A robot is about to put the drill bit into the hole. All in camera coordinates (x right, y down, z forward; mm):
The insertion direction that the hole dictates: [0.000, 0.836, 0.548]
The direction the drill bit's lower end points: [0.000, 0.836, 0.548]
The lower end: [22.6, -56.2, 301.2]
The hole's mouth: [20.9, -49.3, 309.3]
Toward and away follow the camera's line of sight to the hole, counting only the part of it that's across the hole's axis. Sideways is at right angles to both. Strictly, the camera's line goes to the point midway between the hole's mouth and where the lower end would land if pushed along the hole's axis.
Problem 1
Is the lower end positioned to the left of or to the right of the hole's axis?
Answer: Right

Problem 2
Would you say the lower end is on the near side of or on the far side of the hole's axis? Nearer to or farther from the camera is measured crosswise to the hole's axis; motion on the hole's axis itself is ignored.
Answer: Near side

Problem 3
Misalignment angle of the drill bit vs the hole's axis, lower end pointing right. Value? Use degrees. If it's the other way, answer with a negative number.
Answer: 0
